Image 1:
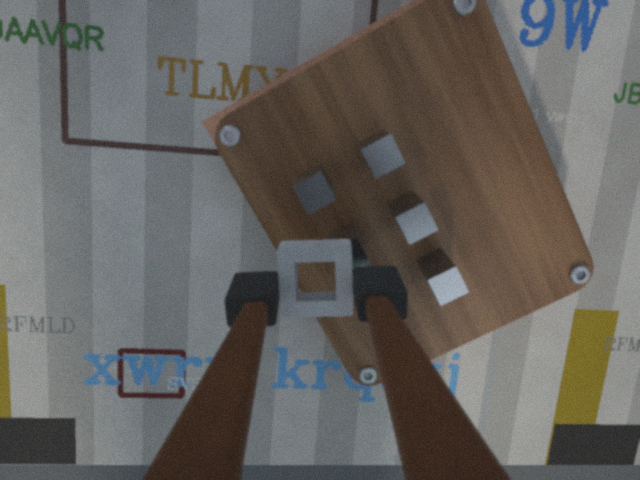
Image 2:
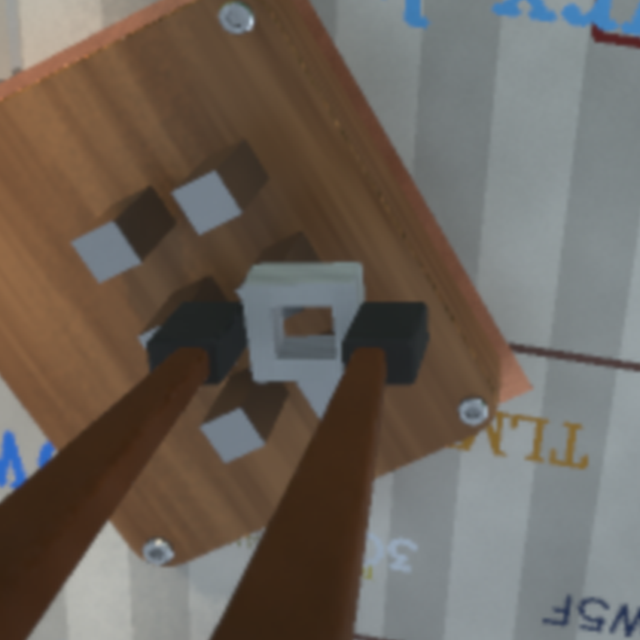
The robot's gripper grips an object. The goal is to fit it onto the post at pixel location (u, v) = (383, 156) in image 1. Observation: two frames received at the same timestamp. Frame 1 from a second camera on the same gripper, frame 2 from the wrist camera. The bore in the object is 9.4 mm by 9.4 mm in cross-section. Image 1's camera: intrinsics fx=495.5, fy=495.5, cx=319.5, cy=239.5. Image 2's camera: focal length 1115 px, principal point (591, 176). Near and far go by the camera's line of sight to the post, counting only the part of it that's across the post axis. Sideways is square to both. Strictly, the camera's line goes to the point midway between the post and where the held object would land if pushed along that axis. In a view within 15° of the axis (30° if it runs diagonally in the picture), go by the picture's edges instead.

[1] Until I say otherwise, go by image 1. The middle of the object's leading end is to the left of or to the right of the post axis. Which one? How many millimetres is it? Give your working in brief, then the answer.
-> Leading end at (316, 273), post at (383, 156)
Gap along the axis ≈ 7.0 mm
Pushed straight on, it lands at (317, 264)
Its miss has a component of 64.5 px to the left
Scale that way ≈ 3.98 px/mm
Offset = 64.5 / 3.98 = 16.2 mm
Final answer: Left, 16.2 mm
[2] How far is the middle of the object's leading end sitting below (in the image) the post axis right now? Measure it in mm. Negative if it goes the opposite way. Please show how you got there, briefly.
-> Leading end at (316, 273), post at (383, 156)
Gap along the axis ≈ 7.0 mm
Pushed straight on, it lands at (317, 264)
Its miss has a component of 108.2 px toward the bottom of the picture
Scale that way ≈ 3.9 px/mm
Offset = 108.2 / 3.9 = 27.7 mm
Final answer: 27.7
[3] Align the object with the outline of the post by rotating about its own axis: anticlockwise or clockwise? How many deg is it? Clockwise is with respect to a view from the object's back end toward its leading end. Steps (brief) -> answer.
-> Across its leading end, its midline runs from (282, 274) to (351, 272)
Matched to the post, that would run from (286, 289) to (347, 258)
So it's rolled about 26° clockwise
Final answer: Anticlockwise, 26 degrees
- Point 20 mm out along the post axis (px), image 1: (395, 166)
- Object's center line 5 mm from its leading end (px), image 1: (315, 279)
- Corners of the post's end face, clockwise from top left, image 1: (360, 149), (390, 133), (405, 163), (375, 179)
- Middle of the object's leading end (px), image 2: (311, 310)
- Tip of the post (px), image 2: (232, 435)
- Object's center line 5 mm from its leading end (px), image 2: (306, 326)
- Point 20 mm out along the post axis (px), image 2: (196, 505)
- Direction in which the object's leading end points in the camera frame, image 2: [-0.05, -0.39, 0.92]
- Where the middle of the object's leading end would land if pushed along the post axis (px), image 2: (321, 291)
